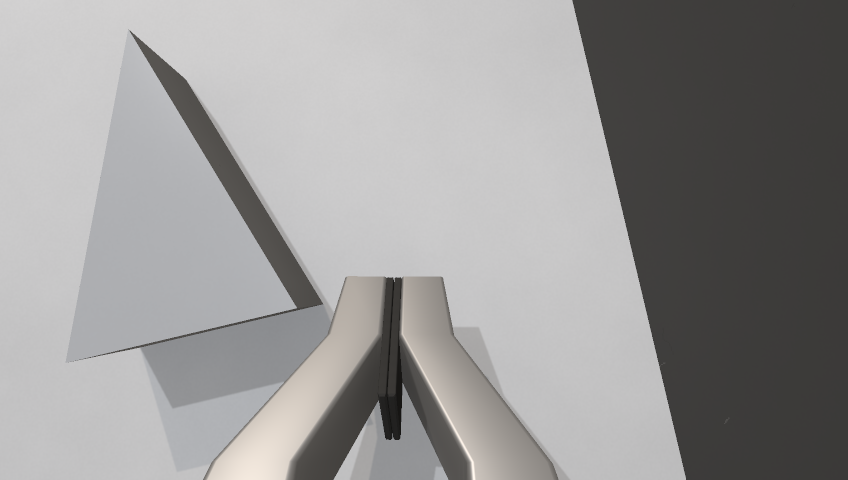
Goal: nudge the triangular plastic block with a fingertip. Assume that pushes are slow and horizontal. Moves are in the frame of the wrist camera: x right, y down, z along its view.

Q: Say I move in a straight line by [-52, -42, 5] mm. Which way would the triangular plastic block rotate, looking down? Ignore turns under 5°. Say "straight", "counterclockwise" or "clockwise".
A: counterclockwise

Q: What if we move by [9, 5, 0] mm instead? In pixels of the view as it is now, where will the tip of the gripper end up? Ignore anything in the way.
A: [430, 325]

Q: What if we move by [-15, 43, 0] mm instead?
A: [336, 476]

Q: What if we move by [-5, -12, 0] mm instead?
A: [377, 256]
